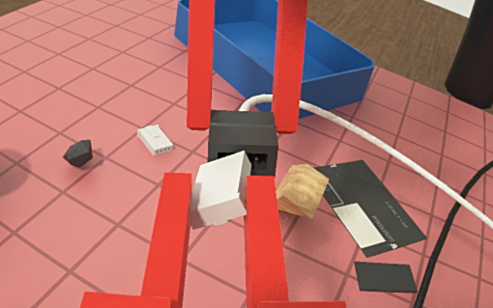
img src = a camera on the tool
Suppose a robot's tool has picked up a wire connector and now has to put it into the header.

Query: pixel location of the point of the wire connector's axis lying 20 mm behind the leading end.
(217, 203)

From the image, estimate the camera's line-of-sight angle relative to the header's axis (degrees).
34°

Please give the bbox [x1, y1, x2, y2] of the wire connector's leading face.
[200, 150, 251, 178]

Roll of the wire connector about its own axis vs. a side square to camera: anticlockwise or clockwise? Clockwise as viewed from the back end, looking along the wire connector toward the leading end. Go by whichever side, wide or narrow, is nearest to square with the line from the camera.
anticlockwise

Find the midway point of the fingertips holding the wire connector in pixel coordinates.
(218, 190)

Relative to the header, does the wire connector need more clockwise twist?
Yes.

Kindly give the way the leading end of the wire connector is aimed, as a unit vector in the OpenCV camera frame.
[0.11, -0.47, 0.88]

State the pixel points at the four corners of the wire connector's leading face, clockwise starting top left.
(200, 164), (244, 150), (251, 164), (208, 178)

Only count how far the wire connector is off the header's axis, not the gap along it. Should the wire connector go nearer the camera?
Yes

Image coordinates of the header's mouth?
(242, 161)

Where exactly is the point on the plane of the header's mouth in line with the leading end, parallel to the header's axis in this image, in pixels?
(225, 163)

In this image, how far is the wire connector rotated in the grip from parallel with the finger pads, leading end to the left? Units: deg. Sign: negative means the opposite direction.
-6

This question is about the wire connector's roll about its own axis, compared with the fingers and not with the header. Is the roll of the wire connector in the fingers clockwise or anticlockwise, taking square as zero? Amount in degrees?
anticlockwise, 27°

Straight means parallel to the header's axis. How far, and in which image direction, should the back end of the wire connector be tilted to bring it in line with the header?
6° to the right

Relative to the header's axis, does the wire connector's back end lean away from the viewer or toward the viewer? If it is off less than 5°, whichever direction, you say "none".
none

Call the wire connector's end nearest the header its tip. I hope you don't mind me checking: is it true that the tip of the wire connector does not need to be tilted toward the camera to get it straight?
No

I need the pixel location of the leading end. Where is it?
(225, 164)
